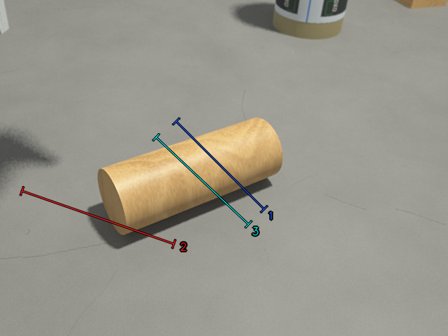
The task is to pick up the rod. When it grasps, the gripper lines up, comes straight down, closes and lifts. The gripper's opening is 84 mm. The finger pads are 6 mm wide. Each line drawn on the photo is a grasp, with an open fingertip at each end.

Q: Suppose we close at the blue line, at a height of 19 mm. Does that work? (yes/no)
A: yes
